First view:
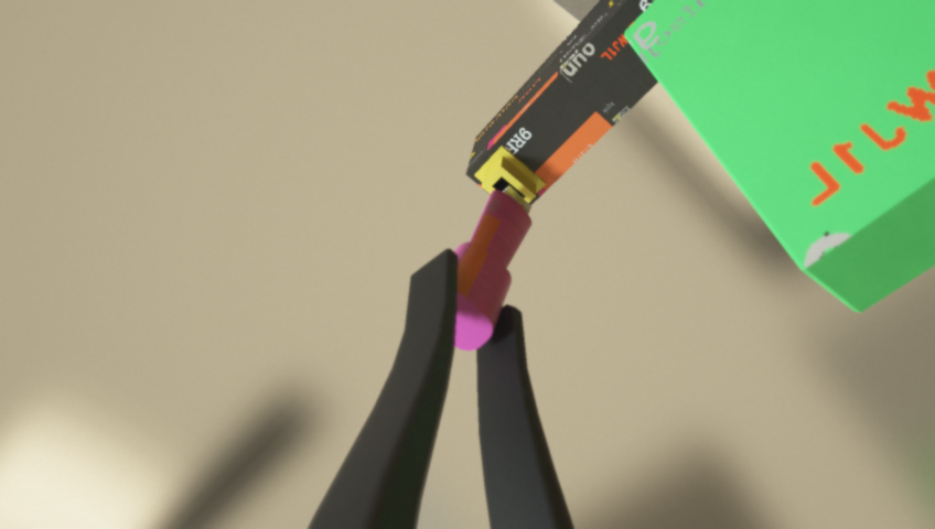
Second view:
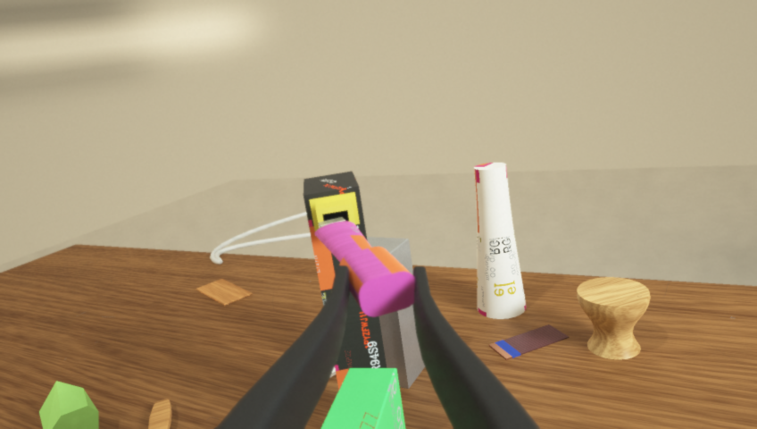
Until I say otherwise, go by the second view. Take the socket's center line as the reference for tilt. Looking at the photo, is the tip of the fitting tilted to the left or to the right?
To the left.
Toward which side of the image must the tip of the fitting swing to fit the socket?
Right
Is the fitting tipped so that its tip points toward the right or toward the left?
Its tip points toward the left.
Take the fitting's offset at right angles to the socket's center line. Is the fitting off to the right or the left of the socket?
It's off to the left.
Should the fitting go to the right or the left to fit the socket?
It should go to the right.
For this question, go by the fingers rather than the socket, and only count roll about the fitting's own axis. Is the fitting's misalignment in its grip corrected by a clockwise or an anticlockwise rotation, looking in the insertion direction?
Clockwise
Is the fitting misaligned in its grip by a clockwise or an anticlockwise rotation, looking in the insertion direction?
Anticlockwise
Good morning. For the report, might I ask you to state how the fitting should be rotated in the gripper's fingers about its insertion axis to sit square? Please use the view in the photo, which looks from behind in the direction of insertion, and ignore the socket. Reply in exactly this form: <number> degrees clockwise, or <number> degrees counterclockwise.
10 degrees clockwise
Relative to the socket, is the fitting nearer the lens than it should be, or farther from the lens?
Farther
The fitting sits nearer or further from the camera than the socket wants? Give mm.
Further, 1.1 mm.
